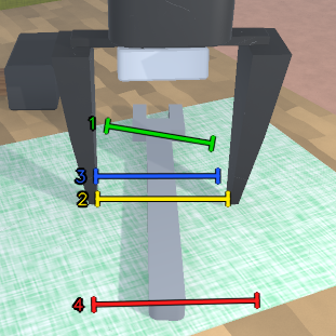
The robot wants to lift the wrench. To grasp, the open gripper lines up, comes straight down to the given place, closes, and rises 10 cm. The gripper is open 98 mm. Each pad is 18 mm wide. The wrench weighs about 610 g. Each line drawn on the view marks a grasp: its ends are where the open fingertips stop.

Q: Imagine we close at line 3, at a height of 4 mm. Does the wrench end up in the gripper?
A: Yes.
